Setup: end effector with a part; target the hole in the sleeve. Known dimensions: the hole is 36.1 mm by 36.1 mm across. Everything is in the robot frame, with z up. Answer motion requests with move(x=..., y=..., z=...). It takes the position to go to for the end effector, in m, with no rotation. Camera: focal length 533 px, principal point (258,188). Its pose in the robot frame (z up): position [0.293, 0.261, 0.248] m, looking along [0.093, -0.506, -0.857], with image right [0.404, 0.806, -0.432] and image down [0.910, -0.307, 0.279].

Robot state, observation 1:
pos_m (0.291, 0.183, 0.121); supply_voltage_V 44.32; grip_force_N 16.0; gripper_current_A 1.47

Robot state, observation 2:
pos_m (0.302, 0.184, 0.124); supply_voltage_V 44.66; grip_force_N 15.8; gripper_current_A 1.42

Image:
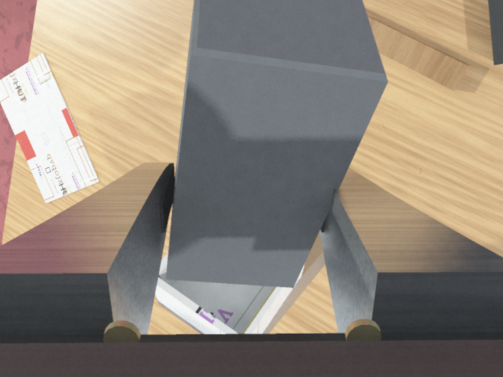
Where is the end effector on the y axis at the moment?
0.184
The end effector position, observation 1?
(0.291, 0.183, 0.121)
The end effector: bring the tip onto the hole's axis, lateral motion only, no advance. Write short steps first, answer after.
Now at (0.302, 0.184, 0.124)
Move by (-0.004, -0.001, -0.002)
x: 0.302 - 0.004 = 0.298
y: 0.184 - 0.001 = 0.183
z: 0.124 - 0.002 = 0.122
=> move(x=0.298, y=0.183, z=0.122)
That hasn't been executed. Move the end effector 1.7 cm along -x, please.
move(x=0.285, y=0.184, z=0.124)
